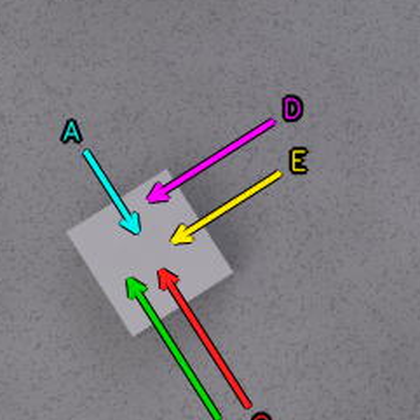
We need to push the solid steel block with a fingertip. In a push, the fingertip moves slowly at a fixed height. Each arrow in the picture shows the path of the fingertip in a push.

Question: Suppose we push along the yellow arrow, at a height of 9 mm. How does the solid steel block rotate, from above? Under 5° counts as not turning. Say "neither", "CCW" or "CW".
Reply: neither
